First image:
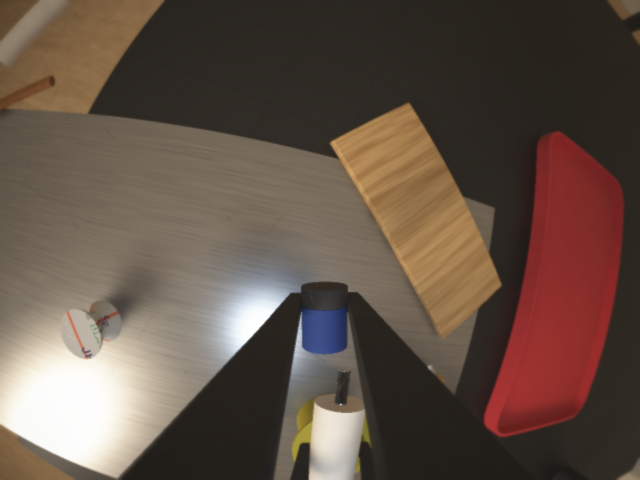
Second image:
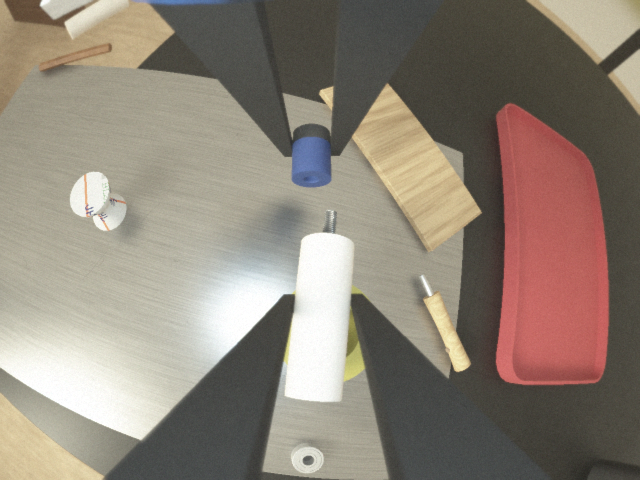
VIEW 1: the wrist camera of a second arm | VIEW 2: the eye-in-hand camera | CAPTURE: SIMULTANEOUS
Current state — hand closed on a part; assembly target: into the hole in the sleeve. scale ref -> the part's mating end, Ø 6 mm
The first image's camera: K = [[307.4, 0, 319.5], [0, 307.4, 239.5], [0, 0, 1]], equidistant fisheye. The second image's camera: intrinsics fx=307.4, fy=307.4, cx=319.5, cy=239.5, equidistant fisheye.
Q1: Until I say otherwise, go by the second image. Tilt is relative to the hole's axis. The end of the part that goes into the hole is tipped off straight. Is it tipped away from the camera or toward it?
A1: away
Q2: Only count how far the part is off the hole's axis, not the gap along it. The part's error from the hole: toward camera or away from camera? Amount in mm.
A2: Away from camera, 5.9 mm.
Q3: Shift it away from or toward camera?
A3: Toward
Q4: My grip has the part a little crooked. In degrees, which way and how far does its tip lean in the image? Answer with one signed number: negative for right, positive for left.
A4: -5.9°
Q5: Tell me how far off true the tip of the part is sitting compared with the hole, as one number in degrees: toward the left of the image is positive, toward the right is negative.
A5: -5.9°
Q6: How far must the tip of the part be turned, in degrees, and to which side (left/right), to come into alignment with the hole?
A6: 5.9 degrees, left
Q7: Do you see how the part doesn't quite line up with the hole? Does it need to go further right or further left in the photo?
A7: It needs to go further left.
